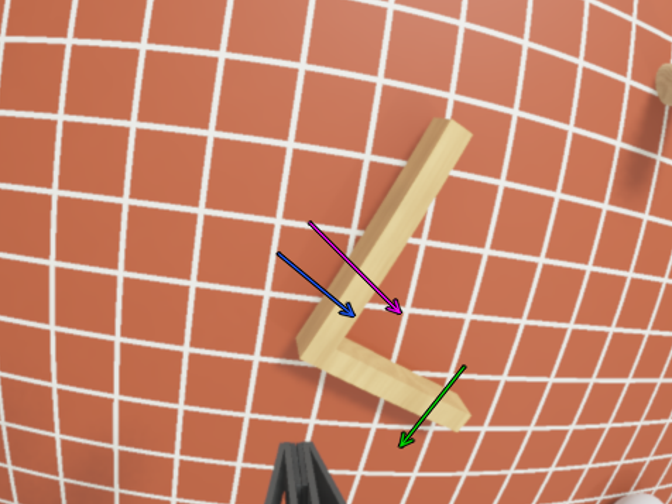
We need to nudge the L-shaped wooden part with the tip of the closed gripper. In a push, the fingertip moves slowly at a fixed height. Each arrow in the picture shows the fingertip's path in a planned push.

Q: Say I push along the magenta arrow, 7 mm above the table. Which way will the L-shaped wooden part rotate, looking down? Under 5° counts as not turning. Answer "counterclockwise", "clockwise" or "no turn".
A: no turn
